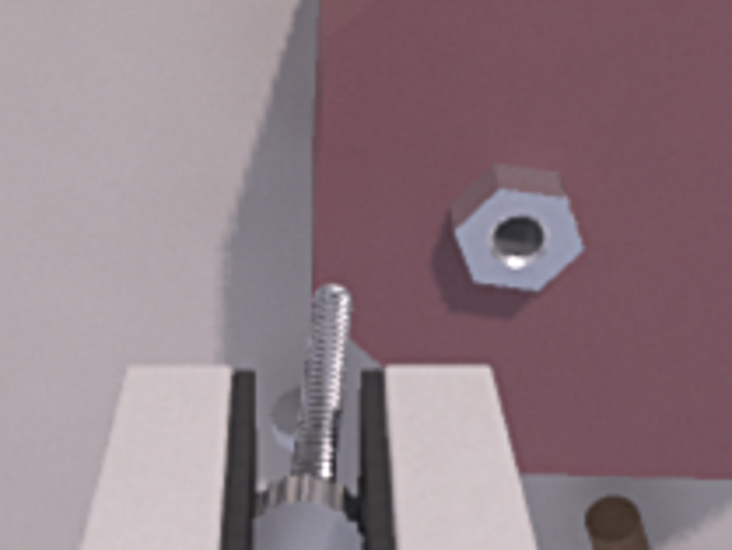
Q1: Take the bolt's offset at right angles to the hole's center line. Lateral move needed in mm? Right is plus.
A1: 20 mm
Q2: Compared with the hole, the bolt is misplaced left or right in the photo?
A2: Left
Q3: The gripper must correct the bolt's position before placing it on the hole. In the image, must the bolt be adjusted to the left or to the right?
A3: To the right
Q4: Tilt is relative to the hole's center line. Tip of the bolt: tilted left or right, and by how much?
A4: Right by 5°
